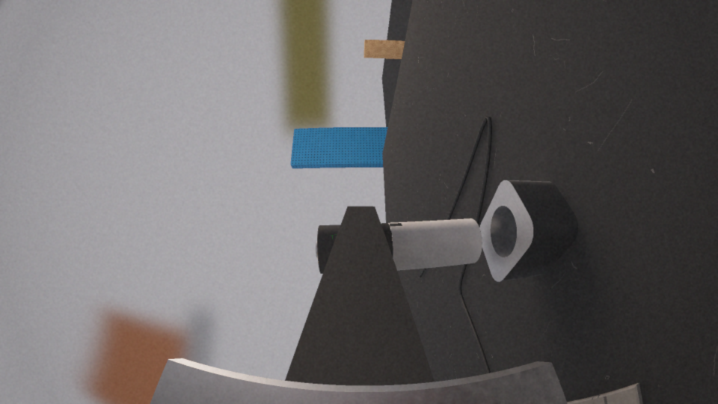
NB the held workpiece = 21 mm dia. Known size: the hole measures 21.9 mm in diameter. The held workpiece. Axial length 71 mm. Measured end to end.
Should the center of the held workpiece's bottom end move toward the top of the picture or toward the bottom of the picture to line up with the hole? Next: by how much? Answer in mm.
Up, 3.2 mm
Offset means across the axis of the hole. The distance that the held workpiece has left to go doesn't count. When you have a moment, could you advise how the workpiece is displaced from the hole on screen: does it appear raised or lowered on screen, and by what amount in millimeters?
Lowered, 3.2 mm
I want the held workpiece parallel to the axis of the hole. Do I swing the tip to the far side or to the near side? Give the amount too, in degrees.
Near side, 2 degrees
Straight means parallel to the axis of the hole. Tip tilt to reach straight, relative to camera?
2° toward the camera.
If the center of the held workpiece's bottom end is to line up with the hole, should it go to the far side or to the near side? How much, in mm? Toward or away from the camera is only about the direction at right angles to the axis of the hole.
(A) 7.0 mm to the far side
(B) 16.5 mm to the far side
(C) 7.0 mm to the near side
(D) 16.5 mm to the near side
D
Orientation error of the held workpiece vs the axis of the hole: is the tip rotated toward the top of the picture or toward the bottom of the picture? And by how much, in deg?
Up, 2 degrees
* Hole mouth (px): (502, 231)
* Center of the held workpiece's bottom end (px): (472, 240)
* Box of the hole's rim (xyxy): [490, 205, 516, 257]
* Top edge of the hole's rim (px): (501, 205)
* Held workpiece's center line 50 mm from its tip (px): (365, 248)
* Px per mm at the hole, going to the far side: 1.2
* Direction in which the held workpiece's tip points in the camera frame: [1.00, -0.03, 0.06]
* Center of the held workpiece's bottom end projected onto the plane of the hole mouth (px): (485, 240)
